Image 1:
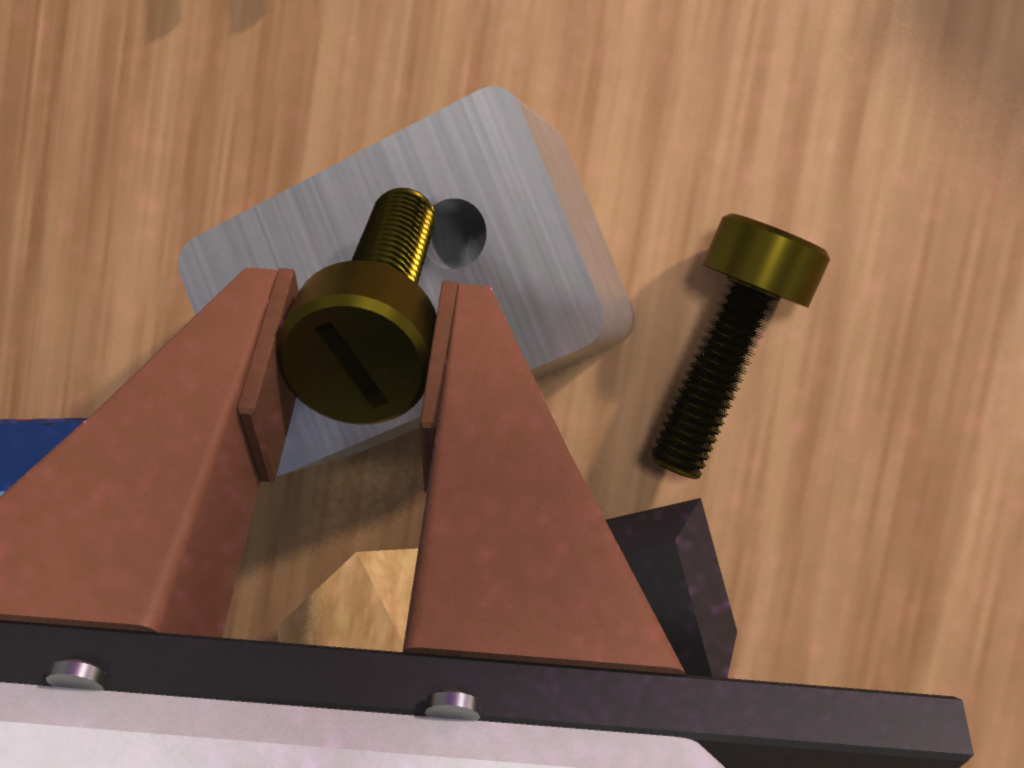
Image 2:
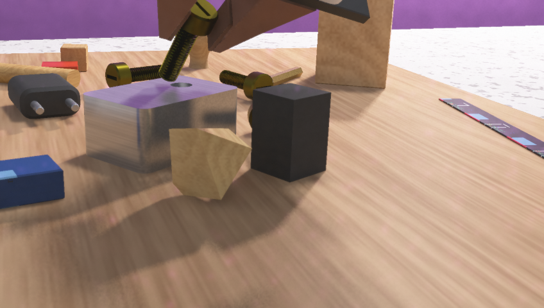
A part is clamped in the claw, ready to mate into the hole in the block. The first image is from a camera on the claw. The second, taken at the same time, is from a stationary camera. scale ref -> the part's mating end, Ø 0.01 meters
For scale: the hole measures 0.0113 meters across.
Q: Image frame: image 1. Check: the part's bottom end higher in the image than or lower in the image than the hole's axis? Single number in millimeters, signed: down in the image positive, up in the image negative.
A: -0.8
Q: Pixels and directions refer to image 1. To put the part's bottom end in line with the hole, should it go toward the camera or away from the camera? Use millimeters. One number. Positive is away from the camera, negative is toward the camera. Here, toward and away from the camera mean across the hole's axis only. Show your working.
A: Image 1: leading end at (404, 215), hole at (453, 233)
Image 2: leading end at (167, 75), hole at (181, 84)
Let g be the gap along the axis, d the offset away from image 1's camera, and s the offset downward in image 1
s ≈ -0.8 mm
In image 1 it looks 8.0 mm out along the axis: 0.35 g + 0.94 d + 0.01 s = 8.0
In image 2 it looks 4.4 mm out along the axis: 0.98 g - 0.03 d - 0.21 s = 4.4
Solving: g = 4.5 mm, d = 6.8 mm
=> -6.8
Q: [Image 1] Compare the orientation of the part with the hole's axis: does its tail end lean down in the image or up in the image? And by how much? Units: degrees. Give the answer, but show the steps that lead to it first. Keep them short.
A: Leading end at (404, 215)
30 mm back along its center line: (371, 311)
If it were straight, that would be at (314, 190)
The difference has a component of 102.9 px down in the image
At about 7.7 px/mm, that's 102.9 / 7.7 = 13.4 mm
Its tail end leans asin(13.4 / 30) = 27° that way, so its leading end points up in the image
=> Down, 27°
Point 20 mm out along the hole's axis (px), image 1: (404, 221)
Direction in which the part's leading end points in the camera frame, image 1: [0.05, -0.56, 0.83]
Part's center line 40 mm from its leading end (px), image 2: (197, 12)
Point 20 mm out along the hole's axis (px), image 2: (181, 45)
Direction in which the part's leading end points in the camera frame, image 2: [-0.45, 0.67, 0.59]
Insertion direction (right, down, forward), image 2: [-0.04, 0.95, 0.31]
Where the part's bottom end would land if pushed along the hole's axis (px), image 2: (167, 84)
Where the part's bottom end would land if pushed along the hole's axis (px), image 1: (415, 218)
